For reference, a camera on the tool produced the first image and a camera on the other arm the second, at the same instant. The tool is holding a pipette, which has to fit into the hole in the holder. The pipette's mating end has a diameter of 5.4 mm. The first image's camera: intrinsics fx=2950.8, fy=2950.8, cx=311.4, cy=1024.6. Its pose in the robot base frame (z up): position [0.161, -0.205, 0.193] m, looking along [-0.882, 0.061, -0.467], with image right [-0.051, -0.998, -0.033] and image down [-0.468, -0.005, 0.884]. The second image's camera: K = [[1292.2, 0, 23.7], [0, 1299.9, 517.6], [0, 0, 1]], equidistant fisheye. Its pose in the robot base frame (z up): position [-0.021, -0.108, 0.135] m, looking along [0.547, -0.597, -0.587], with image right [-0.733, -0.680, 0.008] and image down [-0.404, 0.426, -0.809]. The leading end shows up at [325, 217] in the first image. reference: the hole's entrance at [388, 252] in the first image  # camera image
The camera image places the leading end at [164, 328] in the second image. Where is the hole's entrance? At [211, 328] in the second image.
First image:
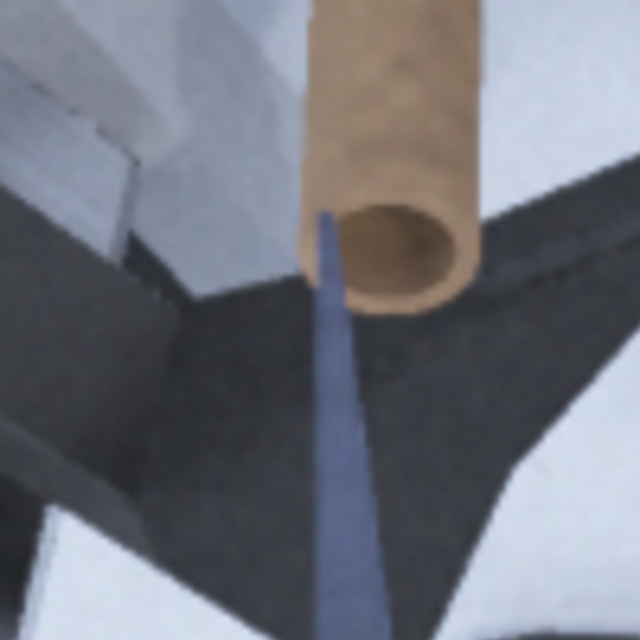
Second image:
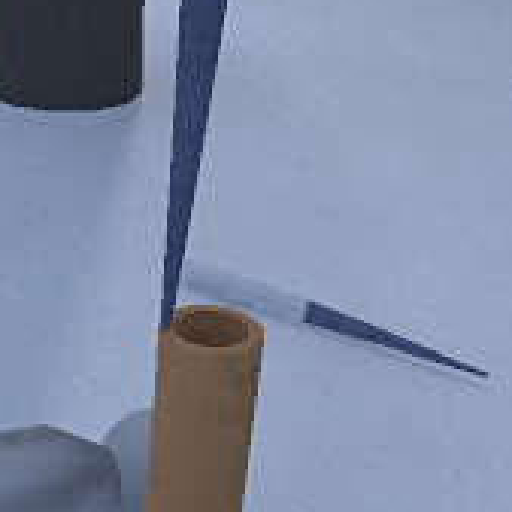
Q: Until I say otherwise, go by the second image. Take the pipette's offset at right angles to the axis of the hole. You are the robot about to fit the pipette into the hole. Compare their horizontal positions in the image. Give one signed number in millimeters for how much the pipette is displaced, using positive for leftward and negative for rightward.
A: +4.3 mm

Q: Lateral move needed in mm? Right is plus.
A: 4.3 mm

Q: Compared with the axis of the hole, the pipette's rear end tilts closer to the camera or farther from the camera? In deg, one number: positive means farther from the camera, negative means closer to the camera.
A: 4

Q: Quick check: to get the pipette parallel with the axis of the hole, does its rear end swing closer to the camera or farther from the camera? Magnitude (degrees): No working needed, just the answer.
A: 4° closer

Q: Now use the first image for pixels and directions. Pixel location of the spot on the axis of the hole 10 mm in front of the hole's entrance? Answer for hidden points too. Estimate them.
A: [384, 395]

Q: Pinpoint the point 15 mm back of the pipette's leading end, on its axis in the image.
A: [340, 437]

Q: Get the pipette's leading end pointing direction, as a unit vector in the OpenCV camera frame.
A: [-0.05, -0.88, 0.47]

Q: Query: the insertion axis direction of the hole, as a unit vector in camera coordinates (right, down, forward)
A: [0.03, -0.88, 0.47]

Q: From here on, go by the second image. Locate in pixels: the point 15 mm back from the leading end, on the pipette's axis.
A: [183, 174]

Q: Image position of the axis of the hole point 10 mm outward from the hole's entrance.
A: [219, 230]

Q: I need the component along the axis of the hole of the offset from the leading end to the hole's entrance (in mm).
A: 0.2

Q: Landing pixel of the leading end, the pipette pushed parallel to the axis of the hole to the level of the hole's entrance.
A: [164, 329]

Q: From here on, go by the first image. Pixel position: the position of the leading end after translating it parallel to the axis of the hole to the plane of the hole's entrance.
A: [325, 214]

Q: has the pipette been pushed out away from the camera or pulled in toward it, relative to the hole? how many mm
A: pulled in toward the camera, 2.7 mm

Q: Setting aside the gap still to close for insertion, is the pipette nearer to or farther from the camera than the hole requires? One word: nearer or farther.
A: nearer

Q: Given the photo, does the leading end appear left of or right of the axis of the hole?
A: left
